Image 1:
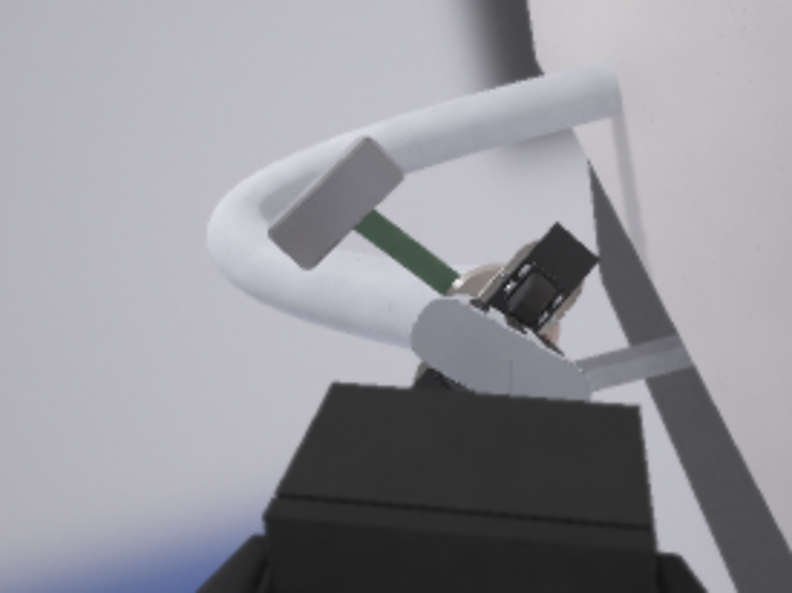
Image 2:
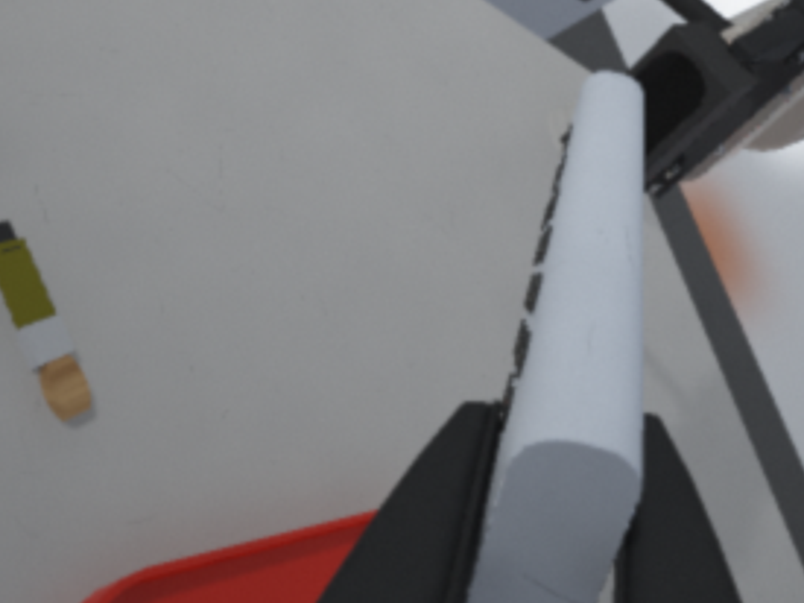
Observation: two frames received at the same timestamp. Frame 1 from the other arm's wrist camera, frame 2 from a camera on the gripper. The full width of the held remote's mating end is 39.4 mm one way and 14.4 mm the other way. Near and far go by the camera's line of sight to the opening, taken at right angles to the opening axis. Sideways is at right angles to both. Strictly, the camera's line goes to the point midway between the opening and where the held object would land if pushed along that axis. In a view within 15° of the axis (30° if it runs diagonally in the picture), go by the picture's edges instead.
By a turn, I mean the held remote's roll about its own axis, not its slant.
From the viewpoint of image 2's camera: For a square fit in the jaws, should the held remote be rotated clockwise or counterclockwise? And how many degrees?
Counterclockwise, 12°
